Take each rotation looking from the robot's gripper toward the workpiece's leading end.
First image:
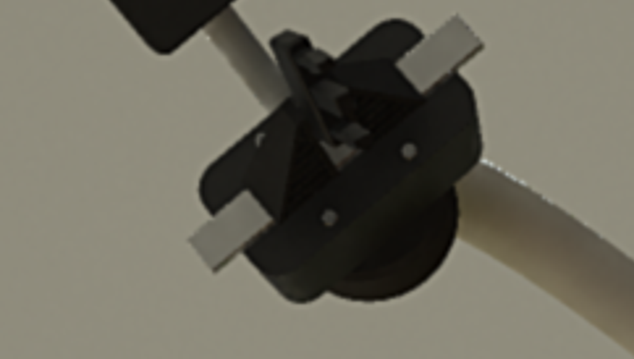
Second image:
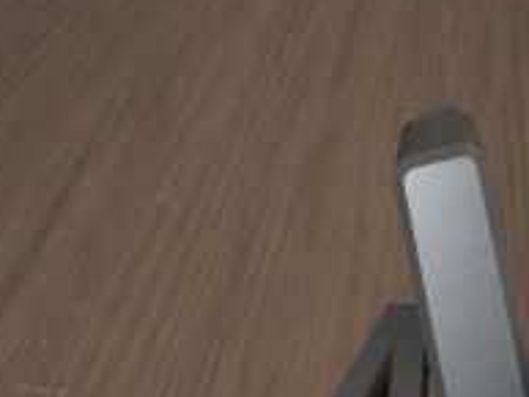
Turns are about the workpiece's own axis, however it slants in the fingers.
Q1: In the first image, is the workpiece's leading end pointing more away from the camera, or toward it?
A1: Toward
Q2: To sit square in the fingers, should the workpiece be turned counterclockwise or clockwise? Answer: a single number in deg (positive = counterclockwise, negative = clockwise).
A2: -12
